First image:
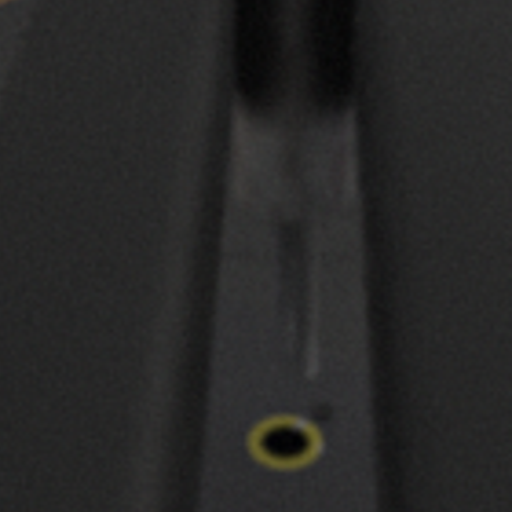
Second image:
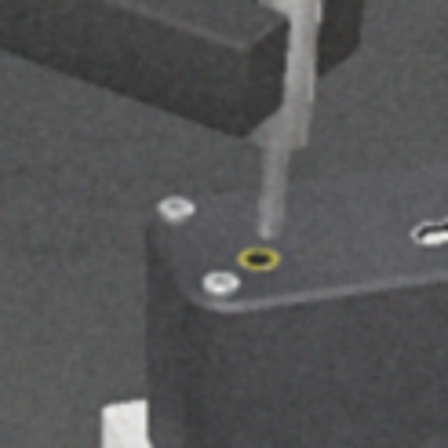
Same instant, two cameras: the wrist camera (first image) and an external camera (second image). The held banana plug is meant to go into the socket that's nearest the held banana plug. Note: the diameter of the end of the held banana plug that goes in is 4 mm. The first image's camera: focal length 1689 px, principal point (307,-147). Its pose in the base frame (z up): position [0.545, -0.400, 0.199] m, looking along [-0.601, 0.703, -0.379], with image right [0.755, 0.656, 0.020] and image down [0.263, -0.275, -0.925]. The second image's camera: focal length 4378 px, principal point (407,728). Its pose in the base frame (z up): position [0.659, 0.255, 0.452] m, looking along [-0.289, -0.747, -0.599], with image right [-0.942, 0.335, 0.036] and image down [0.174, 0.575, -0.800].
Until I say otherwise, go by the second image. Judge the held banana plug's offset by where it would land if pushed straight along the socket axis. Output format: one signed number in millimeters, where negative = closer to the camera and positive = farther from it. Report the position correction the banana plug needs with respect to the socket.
2

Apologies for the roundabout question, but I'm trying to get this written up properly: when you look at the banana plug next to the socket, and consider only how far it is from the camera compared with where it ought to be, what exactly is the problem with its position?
It's too close to the camera

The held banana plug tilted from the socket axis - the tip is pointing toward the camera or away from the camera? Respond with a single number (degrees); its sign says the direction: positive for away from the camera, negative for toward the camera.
+0.6

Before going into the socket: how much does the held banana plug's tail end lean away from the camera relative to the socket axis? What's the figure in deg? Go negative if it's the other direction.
-0.6

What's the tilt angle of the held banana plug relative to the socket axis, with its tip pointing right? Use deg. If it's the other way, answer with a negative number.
-3.3

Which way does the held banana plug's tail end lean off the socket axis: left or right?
Right
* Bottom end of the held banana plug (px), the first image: (295,374)
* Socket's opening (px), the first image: (285,442)
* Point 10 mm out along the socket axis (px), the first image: (287,348)
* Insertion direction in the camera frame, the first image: [-0.02, 0.93, 0.38]
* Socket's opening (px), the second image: (258,259)
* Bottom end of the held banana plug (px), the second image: (269,235)
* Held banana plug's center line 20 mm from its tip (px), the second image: (278,123)
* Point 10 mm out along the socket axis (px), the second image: (259,204)
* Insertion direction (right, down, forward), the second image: [-0.04, 0.80, 0.60]
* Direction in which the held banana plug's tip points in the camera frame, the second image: [-0.09, 0.79, 0.61]
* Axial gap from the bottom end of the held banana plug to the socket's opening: 5 mm
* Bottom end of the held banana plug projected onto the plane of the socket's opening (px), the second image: (268,265)
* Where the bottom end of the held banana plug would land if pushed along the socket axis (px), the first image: (294,424)
